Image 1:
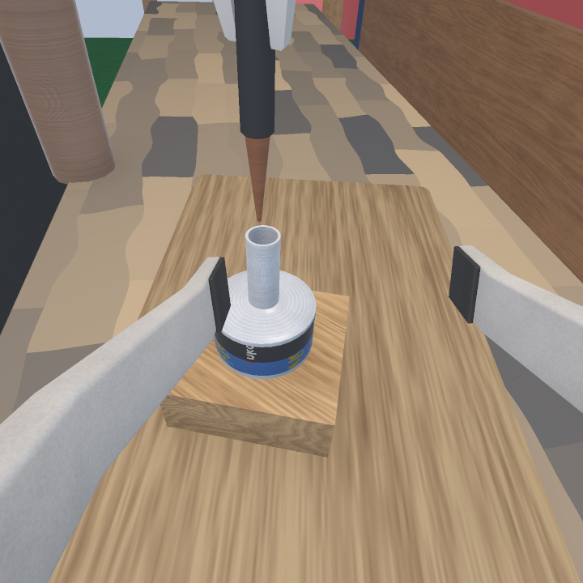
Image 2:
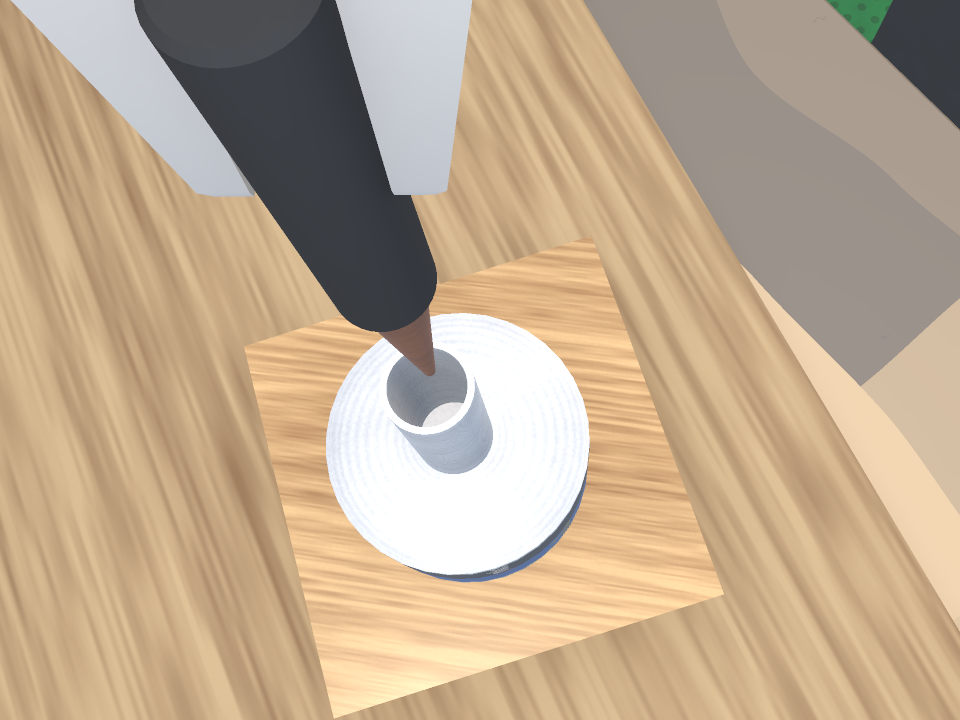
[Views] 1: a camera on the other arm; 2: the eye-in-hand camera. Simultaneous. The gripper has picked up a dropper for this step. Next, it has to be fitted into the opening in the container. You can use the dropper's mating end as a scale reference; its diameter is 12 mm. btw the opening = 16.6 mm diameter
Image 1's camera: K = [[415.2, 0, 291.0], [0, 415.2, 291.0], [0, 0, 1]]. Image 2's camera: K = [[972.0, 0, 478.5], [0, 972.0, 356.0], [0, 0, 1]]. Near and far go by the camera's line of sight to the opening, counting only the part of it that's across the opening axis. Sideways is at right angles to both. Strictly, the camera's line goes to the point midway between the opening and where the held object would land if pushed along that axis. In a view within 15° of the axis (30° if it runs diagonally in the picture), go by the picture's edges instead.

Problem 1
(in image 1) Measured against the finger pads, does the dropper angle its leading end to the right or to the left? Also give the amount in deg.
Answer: 0°

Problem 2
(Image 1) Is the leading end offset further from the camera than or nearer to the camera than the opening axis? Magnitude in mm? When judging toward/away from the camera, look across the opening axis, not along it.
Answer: 0 mm

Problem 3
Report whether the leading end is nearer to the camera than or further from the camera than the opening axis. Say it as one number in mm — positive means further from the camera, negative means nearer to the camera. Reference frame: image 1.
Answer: 0

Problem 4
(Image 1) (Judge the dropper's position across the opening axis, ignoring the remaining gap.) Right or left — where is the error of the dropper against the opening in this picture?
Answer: Left

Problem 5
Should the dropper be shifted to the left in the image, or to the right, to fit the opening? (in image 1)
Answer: It should be shifted to the right.
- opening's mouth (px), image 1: (263, 235)
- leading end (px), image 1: (259, 220)
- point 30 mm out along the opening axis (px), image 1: (262, 186)
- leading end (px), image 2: (429, 370)
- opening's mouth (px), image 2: (426, 387)
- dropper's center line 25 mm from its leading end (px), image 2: (409, 330)
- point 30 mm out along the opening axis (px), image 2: (402, 343)
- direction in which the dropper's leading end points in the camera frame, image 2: [0.09, 0.28, 0.96]
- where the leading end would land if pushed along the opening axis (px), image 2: (436, 382)
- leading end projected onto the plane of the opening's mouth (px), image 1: (259, 235)
